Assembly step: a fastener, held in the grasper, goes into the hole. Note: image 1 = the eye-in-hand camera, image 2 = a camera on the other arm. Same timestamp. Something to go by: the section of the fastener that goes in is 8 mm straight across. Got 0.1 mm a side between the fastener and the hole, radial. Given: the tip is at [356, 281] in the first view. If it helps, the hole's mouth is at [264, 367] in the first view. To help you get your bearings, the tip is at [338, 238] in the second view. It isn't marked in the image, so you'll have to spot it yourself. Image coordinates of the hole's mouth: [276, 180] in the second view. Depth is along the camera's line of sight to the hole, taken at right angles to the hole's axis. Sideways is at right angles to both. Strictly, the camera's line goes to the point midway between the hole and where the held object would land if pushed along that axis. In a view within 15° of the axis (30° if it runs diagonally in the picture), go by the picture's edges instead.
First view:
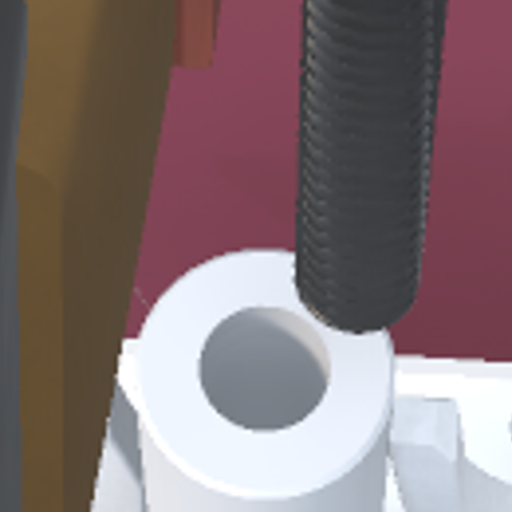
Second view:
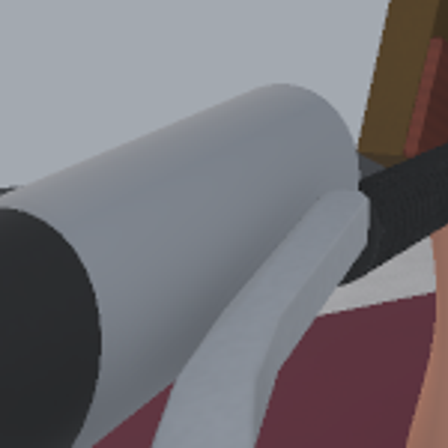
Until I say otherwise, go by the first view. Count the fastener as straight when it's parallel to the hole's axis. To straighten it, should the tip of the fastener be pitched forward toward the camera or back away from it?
The tip should be pitched back away from the camera.

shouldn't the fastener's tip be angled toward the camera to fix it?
no

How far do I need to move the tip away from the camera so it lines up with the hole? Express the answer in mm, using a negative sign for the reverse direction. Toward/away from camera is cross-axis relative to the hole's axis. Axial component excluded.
-4.8

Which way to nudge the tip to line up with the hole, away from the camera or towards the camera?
towards
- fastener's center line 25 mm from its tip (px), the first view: [371, 43]
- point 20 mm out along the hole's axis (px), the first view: [263, 225]
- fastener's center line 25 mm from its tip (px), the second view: [437, 187]
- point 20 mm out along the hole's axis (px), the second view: [372, 124]
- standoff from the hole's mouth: 2.7 mm
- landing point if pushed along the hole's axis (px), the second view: [323, 249]
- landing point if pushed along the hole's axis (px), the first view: [355, 299]

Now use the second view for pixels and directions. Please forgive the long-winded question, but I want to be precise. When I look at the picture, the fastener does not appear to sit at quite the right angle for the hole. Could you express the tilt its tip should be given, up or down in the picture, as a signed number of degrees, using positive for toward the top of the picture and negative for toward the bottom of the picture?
-5.3°

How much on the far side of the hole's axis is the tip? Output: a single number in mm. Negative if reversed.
-1.5
